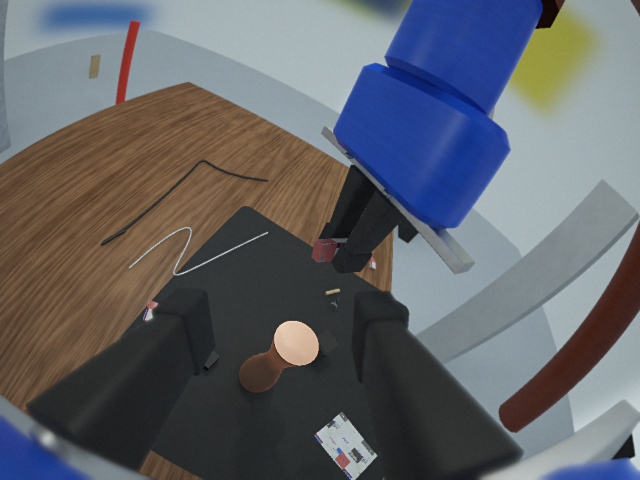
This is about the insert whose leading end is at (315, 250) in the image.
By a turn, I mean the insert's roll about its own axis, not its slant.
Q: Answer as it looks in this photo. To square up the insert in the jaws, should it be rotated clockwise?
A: Yes
